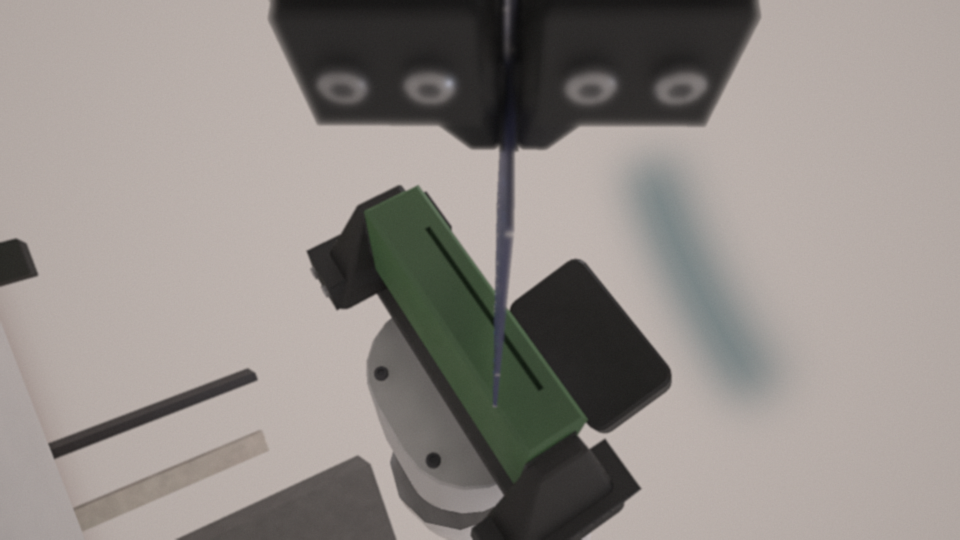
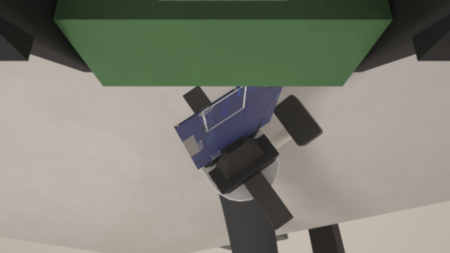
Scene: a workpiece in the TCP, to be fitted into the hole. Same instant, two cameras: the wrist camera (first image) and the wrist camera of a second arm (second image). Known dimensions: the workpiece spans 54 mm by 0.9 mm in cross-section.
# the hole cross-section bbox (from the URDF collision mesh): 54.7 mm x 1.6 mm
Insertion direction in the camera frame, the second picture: [0.00, -0.35, -0.94]
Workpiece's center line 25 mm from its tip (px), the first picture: (499, 255)
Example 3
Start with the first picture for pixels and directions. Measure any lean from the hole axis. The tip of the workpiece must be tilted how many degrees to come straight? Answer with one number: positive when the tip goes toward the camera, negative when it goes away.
+3°
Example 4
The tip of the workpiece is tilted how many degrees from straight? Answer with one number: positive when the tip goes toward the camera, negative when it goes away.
-3°
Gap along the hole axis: 6.9 mm
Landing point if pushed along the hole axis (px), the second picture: (237, 78)
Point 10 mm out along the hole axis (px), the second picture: (226, 87)
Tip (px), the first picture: (496, 300)
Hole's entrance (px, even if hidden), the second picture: (226, 73)
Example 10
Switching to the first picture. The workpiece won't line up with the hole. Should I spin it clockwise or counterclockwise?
Spin it 34° counterclockwise.
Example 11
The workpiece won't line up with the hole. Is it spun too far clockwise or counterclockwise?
It's spun 34° too far clockwise.
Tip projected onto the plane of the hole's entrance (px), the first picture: (495, 311)
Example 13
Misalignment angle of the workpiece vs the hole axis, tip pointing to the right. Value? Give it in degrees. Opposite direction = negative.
+2
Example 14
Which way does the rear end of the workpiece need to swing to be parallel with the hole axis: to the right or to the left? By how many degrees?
Right, 2 degrees
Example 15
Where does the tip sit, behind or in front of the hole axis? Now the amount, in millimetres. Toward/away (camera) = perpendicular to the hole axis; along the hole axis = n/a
In front, 1.8 mm
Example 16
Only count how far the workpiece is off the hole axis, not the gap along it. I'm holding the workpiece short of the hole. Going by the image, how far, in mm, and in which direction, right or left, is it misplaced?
3.9 mm, right
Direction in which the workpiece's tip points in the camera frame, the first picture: [0.00, 0.43, 0.90]
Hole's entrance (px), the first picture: (480, 303)
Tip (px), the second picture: (237, 87)
